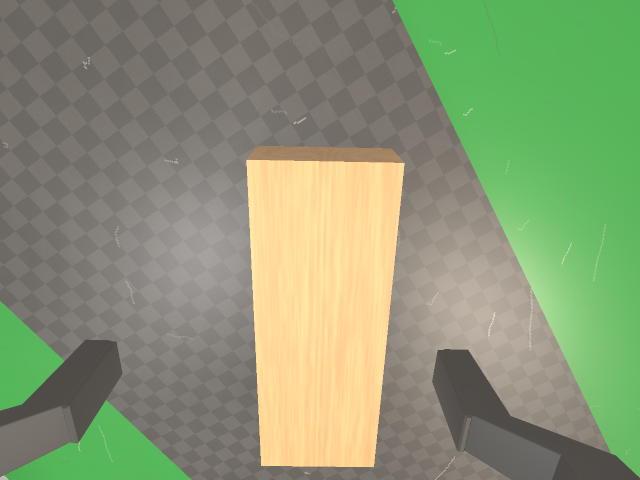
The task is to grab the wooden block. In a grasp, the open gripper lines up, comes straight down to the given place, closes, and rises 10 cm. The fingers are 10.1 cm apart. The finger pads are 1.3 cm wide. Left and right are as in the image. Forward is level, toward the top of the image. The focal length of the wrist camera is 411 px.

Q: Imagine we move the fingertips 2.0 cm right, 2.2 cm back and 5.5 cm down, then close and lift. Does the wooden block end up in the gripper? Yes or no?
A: Yes
